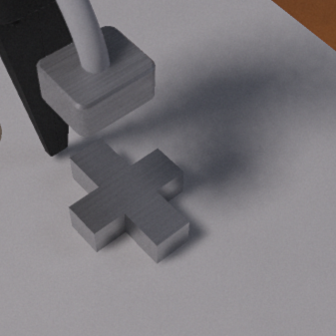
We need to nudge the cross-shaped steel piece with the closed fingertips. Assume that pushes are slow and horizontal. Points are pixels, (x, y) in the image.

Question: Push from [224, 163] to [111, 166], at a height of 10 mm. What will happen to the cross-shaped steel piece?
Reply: It slides, and turns counterclockwise by about 35° (seen from above).

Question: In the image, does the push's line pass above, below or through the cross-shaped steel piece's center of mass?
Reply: Above it

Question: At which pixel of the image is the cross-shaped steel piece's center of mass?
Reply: [127, 198]

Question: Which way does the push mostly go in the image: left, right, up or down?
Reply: left
